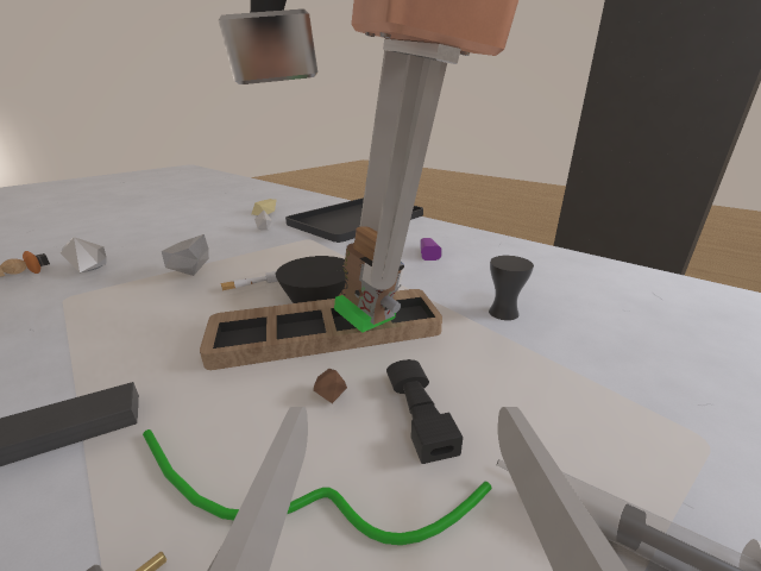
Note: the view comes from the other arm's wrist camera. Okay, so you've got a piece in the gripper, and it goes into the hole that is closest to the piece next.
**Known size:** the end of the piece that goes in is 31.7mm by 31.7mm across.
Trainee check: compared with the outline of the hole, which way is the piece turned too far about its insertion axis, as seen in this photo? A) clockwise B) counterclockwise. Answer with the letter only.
B

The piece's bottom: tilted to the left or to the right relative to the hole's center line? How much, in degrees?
Left, 10 deg

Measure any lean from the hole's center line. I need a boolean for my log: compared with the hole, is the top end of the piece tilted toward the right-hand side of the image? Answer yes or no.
yes

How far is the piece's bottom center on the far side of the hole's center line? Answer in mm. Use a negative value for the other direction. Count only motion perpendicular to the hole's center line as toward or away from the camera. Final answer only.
-5.2

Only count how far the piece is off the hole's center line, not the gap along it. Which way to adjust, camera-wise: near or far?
Far.

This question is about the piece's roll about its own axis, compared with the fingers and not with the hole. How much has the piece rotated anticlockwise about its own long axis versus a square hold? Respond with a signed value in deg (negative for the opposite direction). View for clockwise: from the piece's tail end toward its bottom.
+30

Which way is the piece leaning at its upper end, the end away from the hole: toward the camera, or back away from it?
Toward the camera

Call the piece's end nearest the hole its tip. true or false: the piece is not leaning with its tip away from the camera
false
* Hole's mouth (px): (355, 316)
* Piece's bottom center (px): (364, 314)
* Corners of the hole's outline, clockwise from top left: (330, 308), (372, 303), (383, 324), (336, 331)
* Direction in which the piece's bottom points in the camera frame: [-0.18, 0.83, 0.53]
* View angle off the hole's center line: 60 deg
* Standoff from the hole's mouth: 4.0 mm
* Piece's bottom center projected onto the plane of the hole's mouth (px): (364, 319)
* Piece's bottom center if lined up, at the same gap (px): (355, 311)
